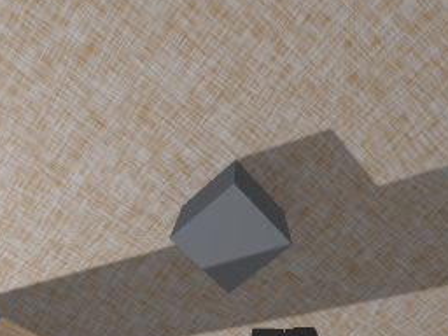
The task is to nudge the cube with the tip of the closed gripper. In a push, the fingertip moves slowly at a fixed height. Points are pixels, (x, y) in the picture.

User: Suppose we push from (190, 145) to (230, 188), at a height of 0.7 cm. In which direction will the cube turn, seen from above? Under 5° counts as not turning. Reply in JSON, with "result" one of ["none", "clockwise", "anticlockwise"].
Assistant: {"result": "clockwise"}
